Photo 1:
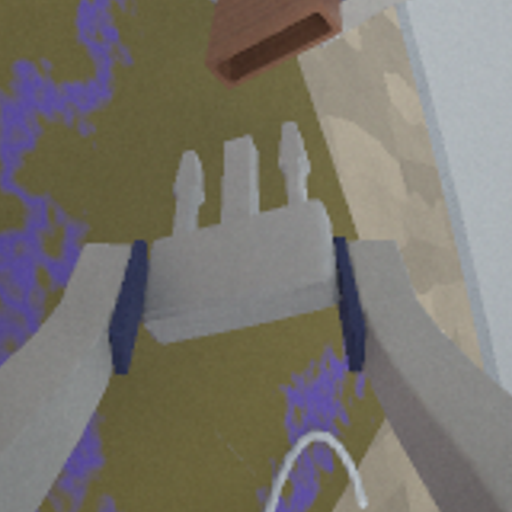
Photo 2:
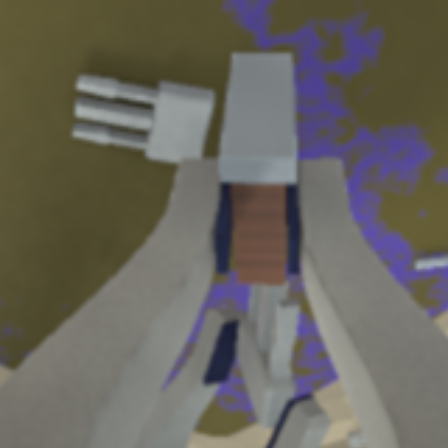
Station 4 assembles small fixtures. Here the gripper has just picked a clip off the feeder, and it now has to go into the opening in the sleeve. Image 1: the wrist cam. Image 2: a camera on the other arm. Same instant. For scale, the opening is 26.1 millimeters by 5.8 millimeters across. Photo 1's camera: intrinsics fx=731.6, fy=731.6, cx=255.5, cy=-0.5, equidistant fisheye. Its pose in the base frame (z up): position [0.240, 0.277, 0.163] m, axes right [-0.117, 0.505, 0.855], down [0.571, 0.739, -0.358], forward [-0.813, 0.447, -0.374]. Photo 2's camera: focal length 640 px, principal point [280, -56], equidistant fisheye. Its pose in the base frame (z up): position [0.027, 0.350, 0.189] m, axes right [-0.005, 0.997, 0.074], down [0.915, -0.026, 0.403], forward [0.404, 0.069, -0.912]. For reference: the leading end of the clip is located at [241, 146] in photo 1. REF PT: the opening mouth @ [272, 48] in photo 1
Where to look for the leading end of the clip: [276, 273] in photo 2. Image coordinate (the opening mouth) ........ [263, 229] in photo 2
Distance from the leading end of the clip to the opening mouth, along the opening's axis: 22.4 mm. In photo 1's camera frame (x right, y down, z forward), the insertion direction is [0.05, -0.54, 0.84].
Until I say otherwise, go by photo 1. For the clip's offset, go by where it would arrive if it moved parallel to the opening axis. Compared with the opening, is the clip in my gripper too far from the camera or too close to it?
It's too far from the camera.
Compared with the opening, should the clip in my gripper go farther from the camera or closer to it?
It should go closer to the camera.
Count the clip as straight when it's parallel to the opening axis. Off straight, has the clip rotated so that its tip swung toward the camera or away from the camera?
Away from the camera
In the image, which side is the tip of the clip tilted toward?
Left
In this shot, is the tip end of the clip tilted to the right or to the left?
It's tilted to the left.
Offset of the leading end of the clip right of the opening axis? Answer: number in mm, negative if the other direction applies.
-5
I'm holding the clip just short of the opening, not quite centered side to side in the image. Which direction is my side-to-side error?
Leftward.
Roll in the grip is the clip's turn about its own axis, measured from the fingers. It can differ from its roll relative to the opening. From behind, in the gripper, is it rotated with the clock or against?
against
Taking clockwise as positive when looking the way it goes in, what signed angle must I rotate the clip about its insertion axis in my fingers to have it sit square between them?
18°
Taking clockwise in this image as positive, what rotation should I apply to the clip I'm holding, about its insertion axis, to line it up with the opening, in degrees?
-16°
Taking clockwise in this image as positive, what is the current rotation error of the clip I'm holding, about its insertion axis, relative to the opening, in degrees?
+16°
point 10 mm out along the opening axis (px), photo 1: [270, 79]
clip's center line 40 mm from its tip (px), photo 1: [239, 302]
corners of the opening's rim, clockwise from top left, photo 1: [213, 66], [318, 10], [333, 30], [229, 84]
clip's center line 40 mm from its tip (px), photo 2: [261, 383]
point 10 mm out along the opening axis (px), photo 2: [264, 262]
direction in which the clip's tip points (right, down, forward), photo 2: [0.10, -0.98, -0.19]
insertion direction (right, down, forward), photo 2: [0.00, -0.94, -0.34]
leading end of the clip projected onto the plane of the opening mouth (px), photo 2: [276, 203]
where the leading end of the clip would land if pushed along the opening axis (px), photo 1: [248, 72]
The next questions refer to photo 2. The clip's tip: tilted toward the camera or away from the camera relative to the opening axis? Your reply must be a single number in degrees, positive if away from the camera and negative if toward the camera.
+8
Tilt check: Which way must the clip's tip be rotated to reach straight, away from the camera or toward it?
The tip must be rotated 8° toward the camera.
